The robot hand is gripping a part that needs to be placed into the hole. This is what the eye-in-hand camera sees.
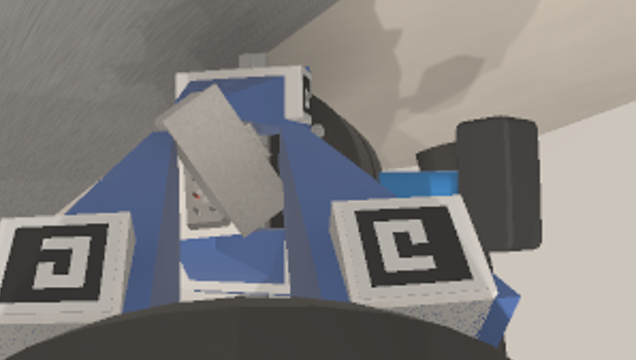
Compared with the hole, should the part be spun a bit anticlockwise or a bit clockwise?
clockwise

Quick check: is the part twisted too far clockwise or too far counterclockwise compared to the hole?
counterclockwise

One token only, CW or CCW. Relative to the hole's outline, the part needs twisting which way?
CW

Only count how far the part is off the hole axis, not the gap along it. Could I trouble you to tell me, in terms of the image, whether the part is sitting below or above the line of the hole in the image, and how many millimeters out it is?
Above, 9.3 mm

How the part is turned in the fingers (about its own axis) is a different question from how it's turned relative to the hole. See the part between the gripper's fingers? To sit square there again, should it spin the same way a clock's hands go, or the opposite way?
It should spin the same way as a clock's hands, by 32°.

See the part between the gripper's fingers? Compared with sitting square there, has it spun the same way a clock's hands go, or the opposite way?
It has spun the opposite way to a clock's hands, by 32°.

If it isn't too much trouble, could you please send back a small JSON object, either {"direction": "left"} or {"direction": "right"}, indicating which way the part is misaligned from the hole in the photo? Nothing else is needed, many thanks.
{"direction": "left"}

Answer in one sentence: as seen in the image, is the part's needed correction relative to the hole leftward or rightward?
Its needed correction is rightward.
